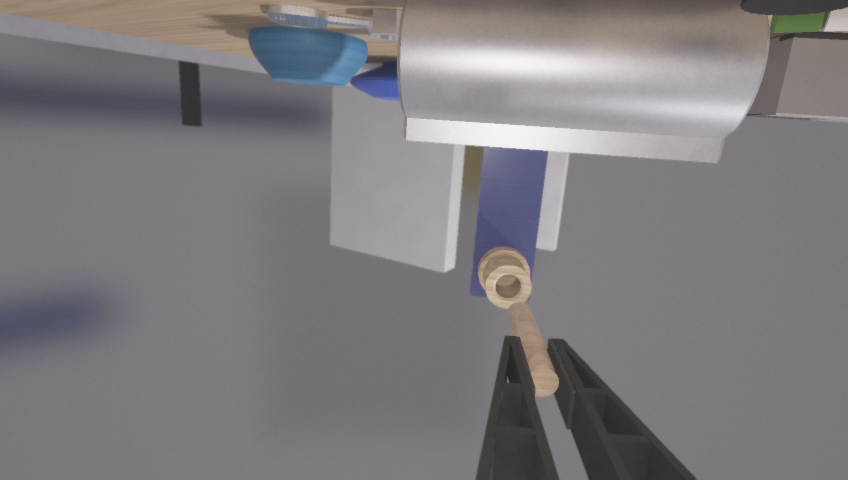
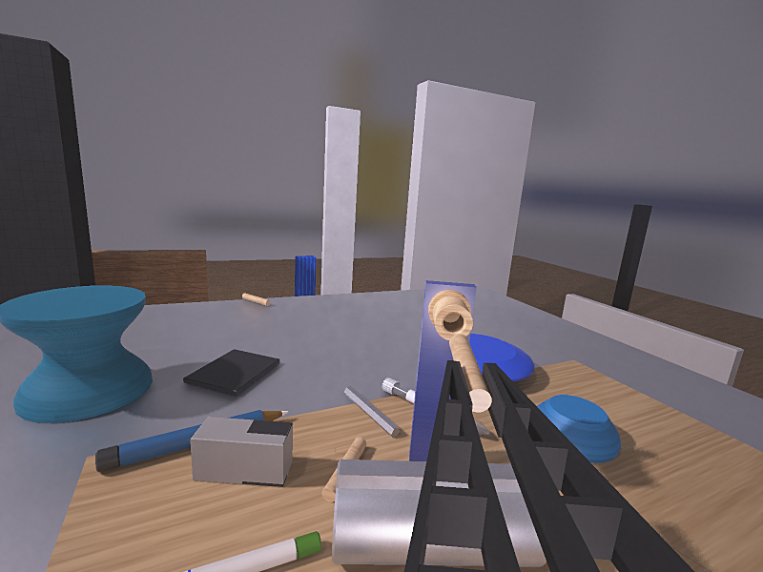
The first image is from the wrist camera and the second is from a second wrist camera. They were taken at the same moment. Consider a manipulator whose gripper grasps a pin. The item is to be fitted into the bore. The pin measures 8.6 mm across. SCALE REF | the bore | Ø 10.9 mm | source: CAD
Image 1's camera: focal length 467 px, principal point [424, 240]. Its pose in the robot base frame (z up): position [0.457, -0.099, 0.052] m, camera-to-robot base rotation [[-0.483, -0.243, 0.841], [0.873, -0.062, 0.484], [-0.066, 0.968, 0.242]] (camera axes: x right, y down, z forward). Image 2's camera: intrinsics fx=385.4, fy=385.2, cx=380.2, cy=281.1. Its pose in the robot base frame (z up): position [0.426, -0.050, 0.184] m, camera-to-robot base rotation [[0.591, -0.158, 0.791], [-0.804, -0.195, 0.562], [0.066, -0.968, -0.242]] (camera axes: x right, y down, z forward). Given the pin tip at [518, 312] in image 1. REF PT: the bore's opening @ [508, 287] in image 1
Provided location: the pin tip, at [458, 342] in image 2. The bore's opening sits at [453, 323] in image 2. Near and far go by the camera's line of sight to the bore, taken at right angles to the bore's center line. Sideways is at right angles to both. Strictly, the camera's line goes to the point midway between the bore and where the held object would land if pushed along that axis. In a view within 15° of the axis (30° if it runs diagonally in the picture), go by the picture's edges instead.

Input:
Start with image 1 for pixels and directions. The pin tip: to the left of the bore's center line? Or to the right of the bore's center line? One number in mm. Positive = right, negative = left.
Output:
1
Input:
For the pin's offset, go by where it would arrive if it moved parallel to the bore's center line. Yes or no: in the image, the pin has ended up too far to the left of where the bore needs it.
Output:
No
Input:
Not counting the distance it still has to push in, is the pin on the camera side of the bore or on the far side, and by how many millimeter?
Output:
On the far side, 1 mm.
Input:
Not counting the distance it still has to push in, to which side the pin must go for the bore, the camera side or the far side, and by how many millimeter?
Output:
To the camera side, 1 mm.
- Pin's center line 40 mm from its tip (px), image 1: [537, 366]
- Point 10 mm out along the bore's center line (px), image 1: [511, 295]
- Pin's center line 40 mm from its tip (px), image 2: [473, 387]
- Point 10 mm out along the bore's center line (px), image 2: [456, 330]
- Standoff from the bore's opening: 27 mm
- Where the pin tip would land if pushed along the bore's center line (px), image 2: [452, 322]
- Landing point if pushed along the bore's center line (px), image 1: [510, 288]
